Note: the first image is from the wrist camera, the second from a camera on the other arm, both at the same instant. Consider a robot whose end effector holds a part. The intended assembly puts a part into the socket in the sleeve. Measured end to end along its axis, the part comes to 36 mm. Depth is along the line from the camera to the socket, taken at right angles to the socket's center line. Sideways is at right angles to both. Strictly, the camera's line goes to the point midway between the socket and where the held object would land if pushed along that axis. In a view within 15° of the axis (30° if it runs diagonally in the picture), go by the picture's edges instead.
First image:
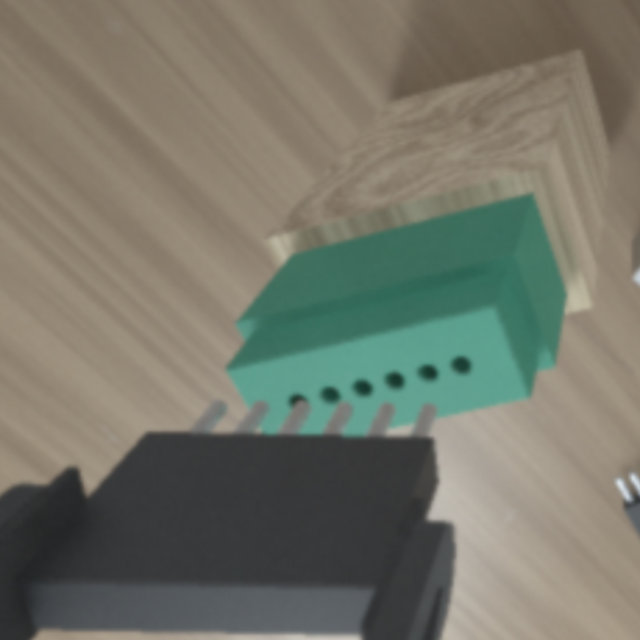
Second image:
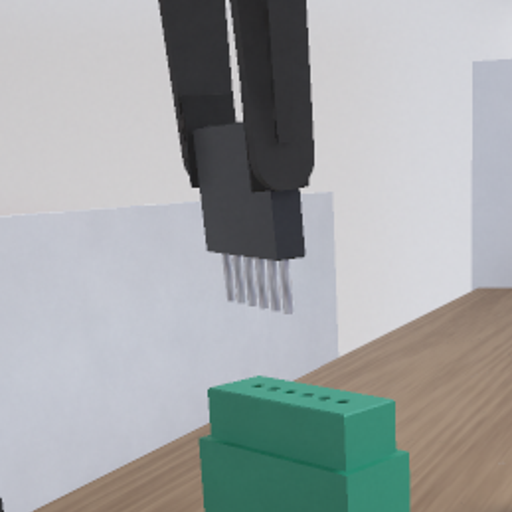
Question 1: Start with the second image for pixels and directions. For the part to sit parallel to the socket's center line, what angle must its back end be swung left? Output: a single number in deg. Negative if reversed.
-2

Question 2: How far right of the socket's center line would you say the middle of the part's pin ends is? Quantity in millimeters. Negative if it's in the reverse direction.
-7.1

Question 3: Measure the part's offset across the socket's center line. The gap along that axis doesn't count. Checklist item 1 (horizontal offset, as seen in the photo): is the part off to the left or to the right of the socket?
Left

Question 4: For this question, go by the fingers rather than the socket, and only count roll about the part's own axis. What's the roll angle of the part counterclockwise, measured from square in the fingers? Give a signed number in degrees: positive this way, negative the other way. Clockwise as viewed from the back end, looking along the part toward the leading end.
4

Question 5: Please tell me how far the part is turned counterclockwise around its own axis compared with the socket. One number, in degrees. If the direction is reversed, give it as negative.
-16

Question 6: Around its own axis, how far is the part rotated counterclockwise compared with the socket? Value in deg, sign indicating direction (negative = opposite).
-16

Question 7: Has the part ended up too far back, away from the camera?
No

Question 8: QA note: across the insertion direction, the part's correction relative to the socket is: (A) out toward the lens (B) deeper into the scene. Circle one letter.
B
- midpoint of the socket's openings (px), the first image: (378, 384)
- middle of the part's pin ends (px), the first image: (324, 408)
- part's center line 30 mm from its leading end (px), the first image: (227, 569)
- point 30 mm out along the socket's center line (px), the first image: (315, 517)
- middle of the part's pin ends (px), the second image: (258, 306)
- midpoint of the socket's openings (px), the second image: (297, 393)
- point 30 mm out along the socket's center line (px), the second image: (290, 251)
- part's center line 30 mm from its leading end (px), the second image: (242, 152)
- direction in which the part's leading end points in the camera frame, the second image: [0.07, 0.95, 0.30]
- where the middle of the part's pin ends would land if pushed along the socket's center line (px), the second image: (264, 399)
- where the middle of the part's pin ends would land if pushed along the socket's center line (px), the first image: (366, 333)

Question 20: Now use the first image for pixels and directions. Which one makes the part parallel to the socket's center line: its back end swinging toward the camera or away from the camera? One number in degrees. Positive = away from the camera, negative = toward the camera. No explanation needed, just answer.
2

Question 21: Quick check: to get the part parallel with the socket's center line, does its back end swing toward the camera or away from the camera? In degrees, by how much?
away, 2 degrees
